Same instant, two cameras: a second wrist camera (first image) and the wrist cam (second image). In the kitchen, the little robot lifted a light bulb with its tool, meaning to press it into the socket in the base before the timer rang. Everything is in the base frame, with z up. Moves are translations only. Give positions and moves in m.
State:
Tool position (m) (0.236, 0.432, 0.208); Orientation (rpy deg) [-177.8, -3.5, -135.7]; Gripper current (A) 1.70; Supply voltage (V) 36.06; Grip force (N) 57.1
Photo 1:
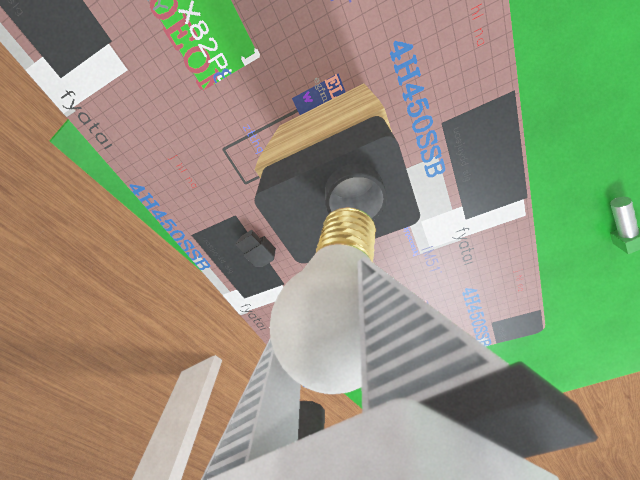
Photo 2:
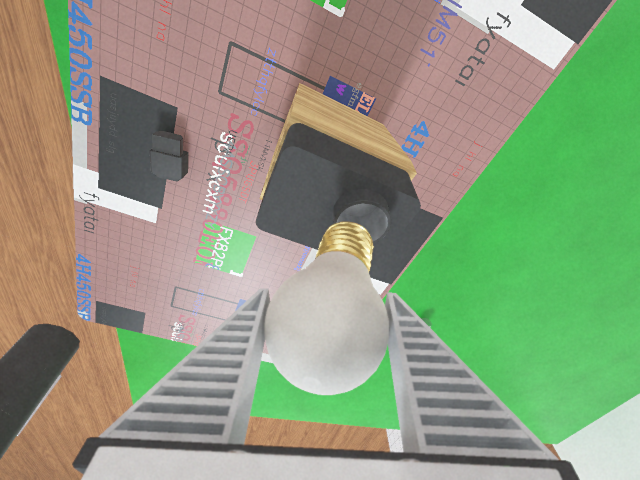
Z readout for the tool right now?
0.208
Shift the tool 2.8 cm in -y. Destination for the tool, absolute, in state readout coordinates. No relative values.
(0.236, 0.404, 0.208)
